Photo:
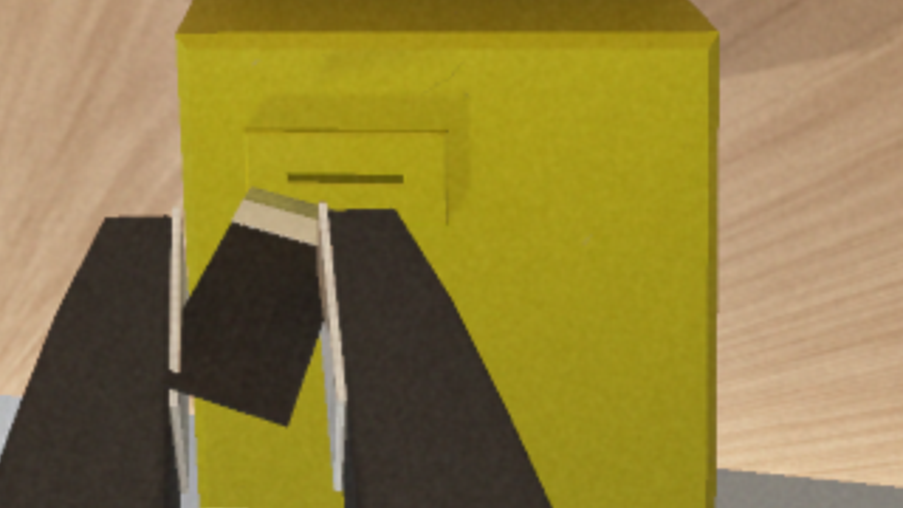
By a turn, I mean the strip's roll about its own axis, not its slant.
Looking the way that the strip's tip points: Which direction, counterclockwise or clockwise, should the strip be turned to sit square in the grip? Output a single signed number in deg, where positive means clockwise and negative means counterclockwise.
-12
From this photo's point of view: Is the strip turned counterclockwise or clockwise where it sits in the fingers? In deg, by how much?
12° clockwise
